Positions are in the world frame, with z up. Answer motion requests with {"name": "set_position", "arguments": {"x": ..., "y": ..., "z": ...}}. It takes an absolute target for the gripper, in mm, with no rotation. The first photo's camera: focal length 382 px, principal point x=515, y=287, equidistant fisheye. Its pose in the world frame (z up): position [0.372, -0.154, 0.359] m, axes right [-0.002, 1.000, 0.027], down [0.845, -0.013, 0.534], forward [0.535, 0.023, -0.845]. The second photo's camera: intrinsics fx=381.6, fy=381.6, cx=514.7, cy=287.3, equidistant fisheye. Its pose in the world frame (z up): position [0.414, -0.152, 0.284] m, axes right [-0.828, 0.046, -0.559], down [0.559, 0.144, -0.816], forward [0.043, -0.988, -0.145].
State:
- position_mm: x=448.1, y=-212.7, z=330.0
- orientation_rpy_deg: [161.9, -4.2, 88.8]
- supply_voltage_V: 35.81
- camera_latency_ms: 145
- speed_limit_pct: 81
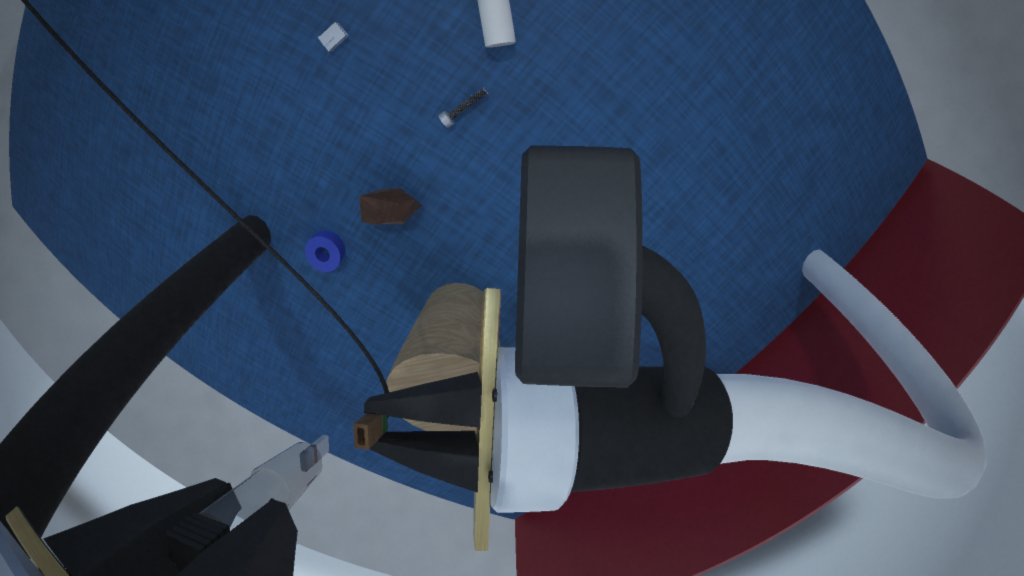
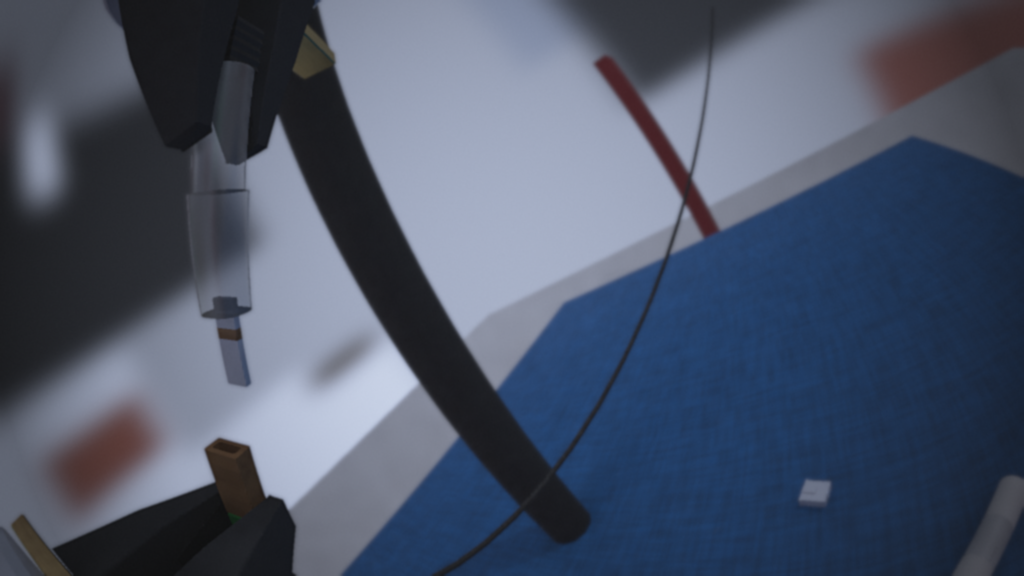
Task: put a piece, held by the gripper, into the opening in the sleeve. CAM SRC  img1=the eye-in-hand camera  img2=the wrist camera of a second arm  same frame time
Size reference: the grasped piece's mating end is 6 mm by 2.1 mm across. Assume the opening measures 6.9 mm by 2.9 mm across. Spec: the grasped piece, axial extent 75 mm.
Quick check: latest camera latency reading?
145 ms
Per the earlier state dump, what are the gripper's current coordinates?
x=448.1, y=-212.7, z=330.0
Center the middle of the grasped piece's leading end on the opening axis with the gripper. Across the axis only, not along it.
{"name": "set_position", "arguments": {"x": 448.5, "y": -203.7, "z": 330.3}}
